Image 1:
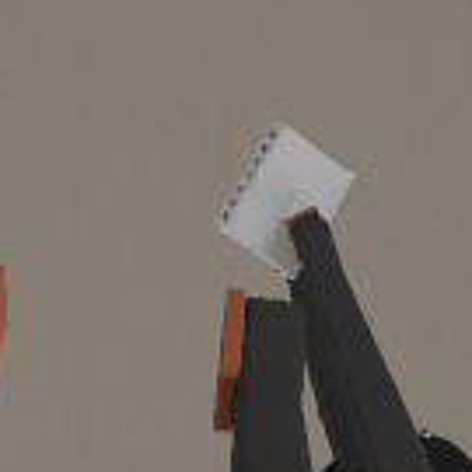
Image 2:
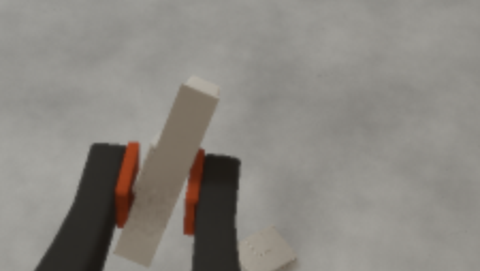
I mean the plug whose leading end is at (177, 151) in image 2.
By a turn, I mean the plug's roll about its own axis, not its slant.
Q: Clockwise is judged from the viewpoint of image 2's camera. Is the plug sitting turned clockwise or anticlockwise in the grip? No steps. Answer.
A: Clockwise

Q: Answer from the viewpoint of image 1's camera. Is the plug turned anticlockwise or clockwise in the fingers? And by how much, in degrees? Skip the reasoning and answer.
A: 17.0° anticlockwise

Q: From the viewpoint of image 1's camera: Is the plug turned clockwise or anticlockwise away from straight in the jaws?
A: Anticlockwise

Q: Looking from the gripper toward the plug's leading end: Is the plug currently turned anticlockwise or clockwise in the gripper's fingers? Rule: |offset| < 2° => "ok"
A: Clockwise
